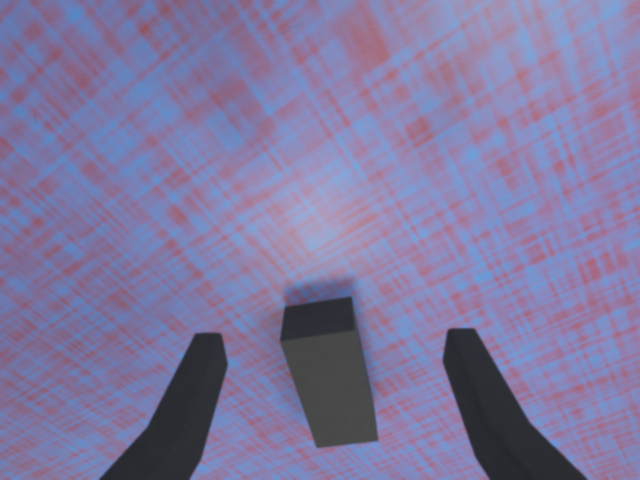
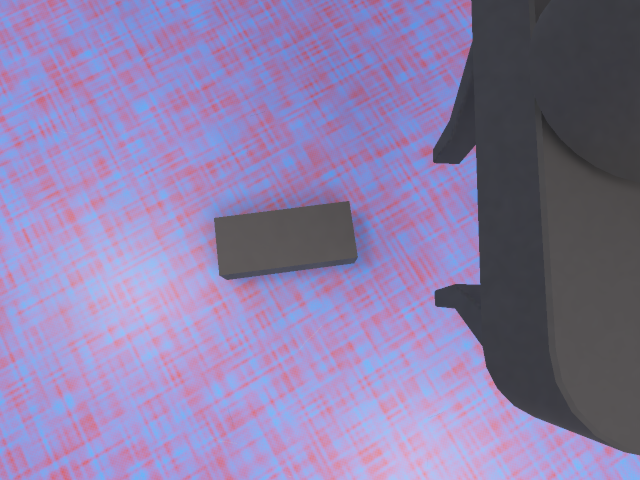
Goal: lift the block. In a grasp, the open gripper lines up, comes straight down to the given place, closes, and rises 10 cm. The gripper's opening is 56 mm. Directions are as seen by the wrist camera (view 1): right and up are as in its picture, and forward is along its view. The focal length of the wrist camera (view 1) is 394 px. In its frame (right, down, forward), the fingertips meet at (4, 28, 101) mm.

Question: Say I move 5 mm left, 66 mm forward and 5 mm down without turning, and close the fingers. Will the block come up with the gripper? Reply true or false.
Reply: true
